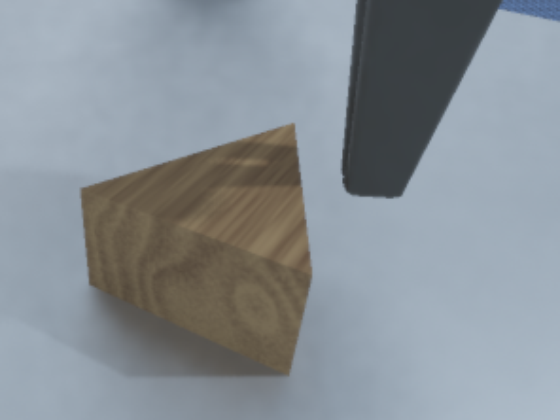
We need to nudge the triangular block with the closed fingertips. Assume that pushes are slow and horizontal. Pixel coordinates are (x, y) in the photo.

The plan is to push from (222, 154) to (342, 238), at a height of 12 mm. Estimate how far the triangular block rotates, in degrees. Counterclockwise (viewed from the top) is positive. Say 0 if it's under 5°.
-51
